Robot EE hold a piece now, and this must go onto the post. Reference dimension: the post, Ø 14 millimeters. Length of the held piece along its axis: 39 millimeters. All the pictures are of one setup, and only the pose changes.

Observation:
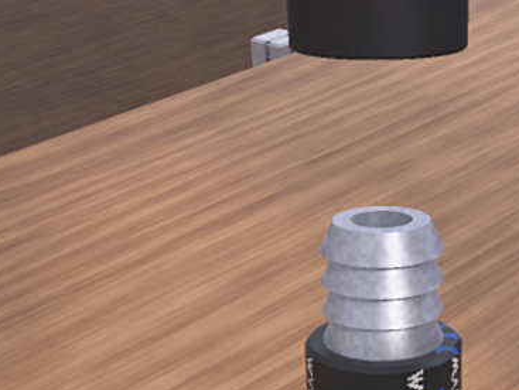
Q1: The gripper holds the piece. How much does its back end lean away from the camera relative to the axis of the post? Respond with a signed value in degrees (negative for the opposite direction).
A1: 0
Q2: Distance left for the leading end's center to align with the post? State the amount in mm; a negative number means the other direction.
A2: 0.0
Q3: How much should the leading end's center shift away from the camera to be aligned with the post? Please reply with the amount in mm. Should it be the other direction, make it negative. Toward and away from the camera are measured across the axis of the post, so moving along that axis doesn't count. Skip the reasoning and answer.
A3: 0.0
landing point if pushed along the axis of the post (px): (381, 219)
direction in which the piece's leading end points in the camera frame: [0.00, 0.90, 0.44]

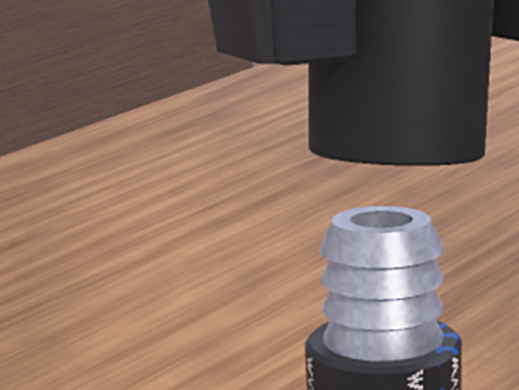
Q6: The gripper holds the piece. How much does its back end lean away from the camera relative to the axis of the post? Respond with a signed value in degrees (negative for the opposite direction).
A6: +5
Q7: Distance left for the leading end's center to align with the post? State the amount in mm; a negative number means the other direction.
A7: +1.8
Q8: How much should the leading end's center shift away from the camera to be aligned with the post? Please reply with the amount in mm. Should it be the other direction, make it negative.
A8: +3.2
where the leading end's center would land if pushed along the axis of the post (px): (397, 227)
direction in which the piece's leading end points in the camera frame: [-0.04, 0.93, 0.36]

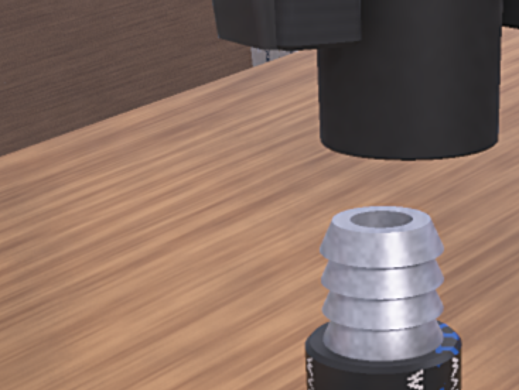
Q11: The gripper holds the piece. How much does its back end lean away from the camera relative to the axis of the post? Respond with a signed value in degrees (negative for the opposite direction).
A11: 0
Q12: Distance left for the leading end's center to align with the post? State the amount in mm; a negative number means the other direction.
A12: +3.1
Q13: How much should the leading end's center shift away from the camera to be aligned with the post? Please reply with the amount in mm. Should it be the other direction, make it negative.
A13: +4.1
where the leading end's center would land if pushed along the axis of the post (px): (409, 229)
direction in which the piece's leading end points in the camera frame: [0.00, 0.90, 0.44]

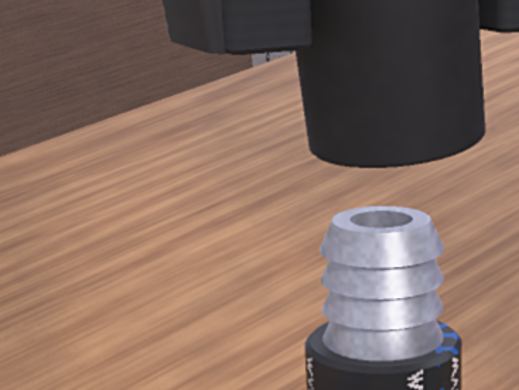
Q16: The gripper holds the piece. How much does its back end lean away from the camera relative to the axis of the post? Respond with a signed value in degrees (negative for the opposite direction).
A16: -5
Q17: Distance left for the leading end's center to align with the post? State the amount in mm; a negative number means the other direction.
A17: +1.8
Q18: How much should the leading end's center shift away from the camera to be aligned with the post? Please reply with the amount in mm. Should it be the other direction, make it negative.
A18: +3.2
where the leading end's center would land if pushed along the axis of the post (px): (398, 227)
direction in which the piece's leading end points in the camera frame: [0.09, 0.86, 0.51]
